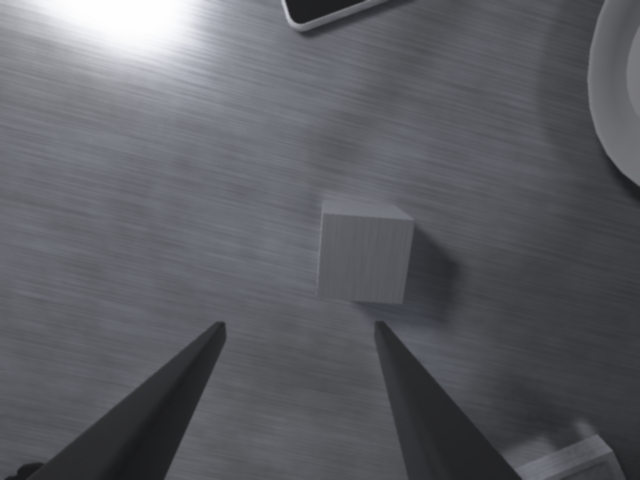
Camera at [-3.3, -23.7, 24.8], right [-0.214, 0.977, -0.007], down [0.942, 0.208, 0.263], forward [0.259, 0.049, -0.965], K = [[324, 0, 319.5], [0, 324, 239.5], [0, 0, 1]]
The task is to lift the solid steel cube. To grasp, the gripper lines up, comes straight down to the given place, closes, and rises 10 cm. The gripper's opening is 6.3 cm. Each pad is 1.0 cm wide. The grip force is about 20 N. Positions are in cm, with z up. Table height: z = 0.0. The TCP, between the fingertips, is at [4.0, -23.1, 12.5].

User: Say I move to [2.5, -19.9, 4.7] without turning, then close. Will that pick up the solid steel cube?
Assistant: Yes

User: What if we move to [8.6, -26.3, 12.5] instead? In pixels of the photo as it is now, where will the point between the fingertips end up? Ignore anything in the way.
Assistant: [211, 403]

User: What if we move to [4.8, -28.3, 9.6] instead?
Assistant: [200, 293]

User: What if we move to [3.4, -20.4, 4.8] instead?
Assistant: [349, 267]

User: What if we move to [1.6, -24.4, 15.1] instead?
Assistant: [270, 300]
